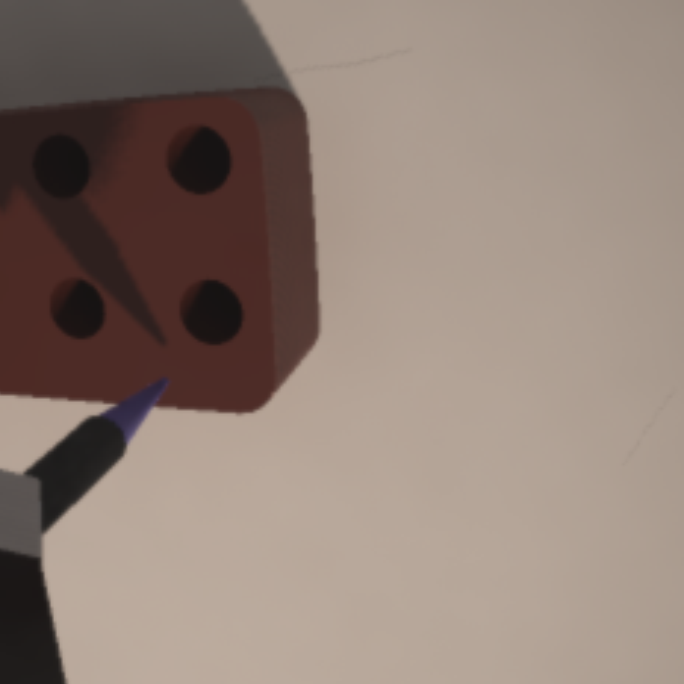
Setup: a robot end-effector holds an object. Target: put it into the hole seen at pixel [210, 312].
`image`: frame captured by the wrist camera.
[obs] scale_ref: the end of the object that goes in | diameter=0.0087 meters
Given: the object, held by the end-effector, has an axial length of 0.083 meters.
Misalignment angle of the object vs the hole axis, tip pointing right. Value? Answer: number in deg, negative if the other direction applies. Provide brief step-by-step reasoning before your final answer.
Tip at (165, 381)
30 mm back along its center line: (92, 449)
If it were straight, that would be at (100, 435)
The difference has a component of 8.1 px left
At about 5.03 px/mm, that's 8.1 / 5.03 = 1.6 mm
Its tail end leans asin(1.6 / 30) = 3° that way, so its tip points right
Final answer: +3
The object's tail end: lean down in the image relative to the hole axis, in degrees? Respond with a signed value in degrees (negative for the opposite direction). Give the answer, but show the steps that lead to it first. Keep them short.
Tip at (165, 381)
30 mm back along its center line: (92, 449)
If it were straight, that would be at (100, 435)
The difference has a component of 16.4 px down in the image
At about 4.91 px/mm, that's 16.4 / 4.91 = 3.3 mm
Its tail end leans asin(3.3 / 30) = 6° that way, so its tip points up in the image
Final answer: +6
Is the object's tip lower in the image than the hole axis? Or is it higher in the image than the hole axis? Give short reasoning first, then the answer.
Tip at (165, 381), hole at (210, 312)
Gap along the axis ≈ 7.7 mm
Pushed straight in, it lands at (179, 369)
Its miss has a component of 62.4 px down in the image
Scale that way ≈ 4.47 px/mm
Offset = 62.4 / 4.47 = 14.0 mm
Final answer: lower
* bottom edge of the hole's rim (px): (208, 344)
